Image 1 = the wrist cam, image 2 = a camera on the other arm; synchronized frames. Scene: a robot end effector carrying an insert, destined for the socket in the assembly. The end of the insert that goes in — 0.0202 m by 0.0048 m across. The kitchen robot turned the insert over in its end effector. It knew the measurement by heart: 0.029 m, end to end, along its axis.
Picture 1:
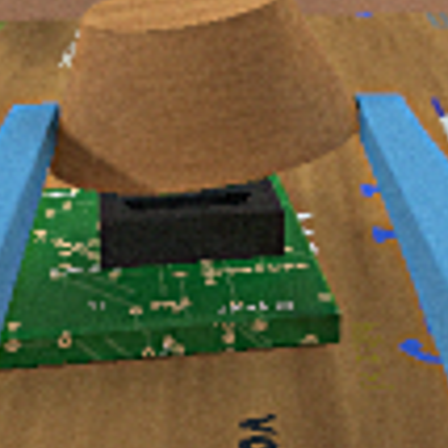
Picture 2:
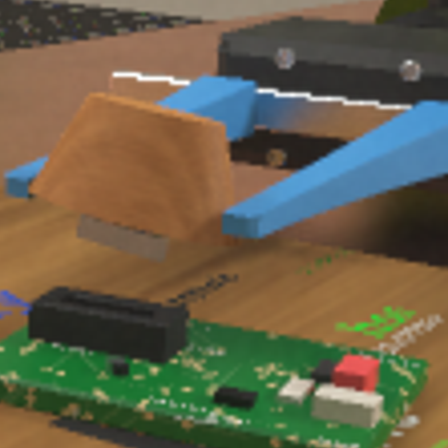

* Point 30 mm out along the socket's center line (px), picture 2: [117, 156]
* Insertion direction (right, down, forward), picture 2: [-0.01, 0.94, 0.34]
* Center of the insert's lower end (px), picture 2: [123, 249]
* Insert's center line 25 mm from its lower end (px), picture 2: [151, 129]
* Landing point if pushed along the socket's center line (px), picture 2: [121, 286]
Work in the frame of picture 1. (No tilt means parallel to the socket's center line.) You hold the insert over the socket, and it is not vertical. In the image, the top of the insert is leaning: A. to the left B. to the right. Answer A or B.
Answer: A
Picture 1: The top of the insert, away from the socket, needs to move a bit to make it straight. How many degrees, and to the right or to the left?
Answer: 6° to the right
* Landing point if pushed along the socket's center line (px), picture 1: [213, 230]
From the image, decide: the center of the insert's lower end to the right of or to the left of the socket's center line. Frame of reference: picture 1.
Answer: Right
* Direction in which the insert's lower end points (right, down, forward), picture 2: [-0.19, 0.94, 0.27]
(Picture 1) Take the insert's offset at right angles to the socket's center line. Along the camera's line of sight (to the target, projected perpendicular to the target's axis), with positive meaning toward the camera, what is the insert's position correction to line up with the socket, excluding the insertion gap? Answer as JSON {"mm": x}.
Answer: {"mm": -12.3}
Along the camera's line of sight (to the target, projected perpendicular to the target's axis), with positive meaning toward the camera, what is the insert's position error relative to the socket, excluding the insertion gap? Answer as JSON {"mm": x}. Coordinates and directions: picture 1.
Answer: {"mm": 12.3}
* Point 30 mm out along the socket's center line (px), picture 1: [181, 18]
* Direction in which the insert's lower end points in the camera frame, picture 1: [0.14, 0.93, 0.34]
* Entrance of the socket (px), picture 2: [109, 304]
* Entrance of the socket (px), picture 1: [188, 198]
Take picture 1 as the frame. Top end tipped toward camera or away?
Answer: toward
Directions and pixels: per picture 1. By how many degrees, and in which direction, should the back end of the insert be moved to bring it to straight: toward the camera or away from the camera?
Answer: 9°, away from the camera
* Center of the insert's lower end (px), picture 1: [212, 180]
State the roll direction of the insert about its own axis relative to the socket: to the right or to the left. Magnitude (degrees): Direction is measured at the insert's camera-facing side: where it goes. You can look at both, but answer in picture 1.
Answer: Left, 2 deg
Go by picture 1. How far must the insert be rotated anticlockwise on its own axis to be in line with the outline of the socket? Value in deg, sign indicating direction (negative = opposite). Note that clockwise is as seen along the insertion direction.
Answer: 2
